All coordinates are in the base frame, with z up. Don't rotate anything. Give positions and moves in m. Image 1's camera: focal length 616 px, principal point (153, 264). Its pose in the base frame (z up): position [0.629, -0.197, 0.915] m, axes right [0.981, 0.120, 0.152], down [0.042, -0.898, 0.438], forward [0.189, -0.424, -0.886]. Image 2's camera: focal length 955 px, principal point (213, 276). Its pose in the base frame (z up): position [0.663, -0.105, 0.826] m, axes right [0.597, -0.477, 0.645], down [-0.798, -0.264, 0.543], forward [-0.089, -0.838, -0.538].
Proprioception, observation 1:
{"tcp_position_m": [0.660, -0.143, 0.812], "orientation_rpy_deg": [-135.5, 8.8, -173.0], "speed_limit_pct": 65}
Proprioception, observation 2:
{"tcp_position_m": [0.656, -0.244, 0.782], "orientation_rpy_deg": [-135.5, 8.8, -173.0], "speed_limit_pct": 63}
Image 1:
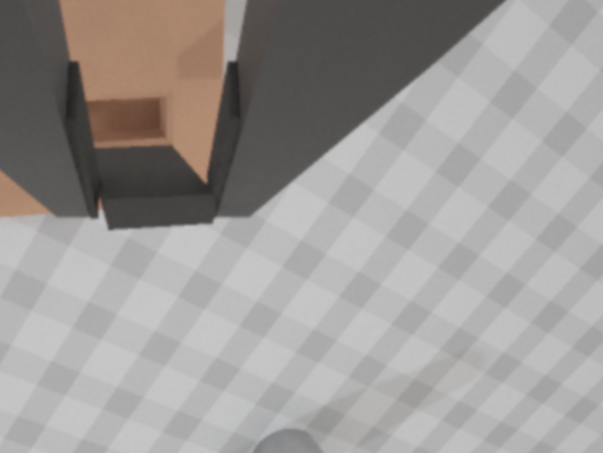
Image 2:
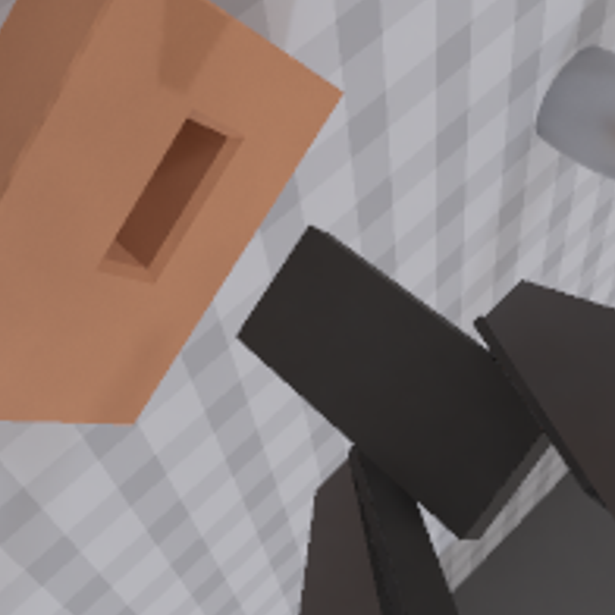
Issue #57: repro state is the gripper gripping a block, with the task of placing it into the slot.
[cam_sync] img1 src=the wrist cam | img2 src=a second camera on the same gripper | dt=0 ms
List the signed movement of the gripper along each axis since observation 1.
[-0.004, -0.101, -0.030]
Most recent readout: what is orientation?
[-135.5, 8.8, -173.0]
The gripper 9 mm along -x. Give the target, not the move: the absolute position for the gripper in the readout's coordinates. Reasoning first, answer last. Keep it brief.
Now at [0.656, -0.244, 0.782]
Move by [-0.009, 0.000, 0.000]
x: 0.656 - 0.009 = 0.647
y: -0.244 + 0.000 = -0.244
z: 0.782 + 0.000 = 0.782
=> [0.647, -0.244, 0.782]
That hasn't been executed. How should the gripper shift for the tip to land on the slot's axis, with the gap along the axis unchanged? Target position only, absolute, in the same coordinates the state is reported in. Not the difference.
[0.656, -0.240, 0.782]
